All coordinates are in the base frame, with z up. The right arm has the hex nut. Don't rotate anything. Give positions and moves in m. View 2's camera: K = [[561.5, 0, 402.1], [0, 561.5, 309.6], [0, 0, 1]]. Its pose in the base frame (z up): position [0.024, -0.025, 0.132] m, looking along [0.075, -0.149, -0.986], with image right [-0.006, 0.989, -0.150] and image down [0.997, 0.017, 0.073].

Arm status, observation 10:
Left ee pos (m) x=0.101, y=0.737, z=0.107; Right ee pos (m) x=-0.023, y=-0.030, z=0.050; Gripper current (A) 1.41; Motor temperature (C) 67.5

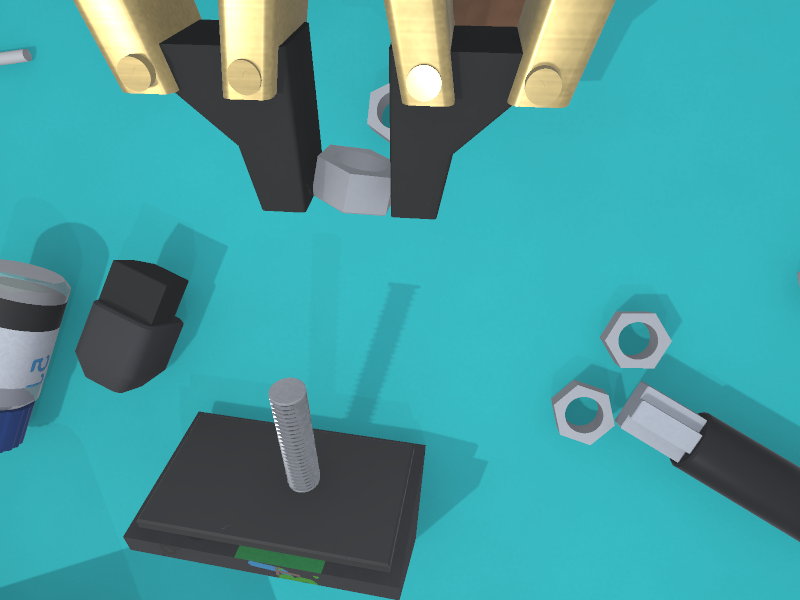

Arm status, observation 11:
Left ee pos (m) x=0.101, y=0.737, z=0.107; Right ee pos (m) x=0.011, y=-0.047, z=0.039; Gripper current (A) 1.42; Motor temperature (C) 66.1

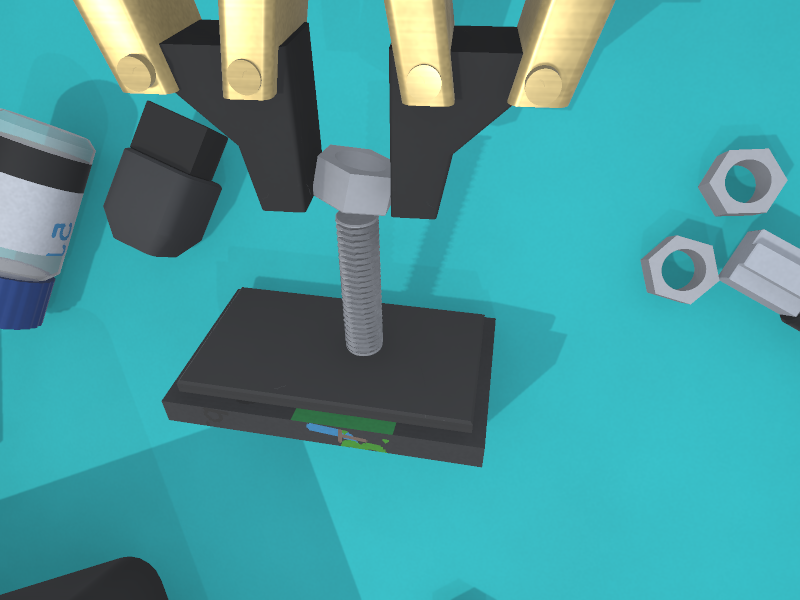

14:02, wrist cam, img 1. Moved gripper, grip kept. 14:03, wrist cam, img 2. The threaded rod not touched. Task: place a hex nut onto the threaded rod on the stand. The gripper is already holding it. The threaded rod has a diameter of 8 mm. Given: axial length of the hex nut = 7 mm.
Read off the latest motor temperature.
66.1 C
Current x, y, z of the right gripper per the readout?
x=0.011, y=-0.047, z=0.039
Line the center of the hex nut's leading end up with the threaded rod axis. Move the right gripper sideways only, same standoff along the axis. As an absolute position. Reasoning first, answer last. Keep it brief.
Now at x=0.011, y=-0.047, z=0.039
Move by x=0.000, y=0.000, z=-0.001
x: 0.011 + 0.000 = 0.011
y: -0.047 + 0.000 = -0.047
z: 0.039 - 0.001 = 0.038
Final answer: x=0.011, y=-0.047, z=0.038
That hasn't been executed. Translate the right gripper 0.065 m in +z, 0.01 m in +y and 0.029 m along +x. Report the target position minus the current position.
x=0.029, y=0.010, z=0.065
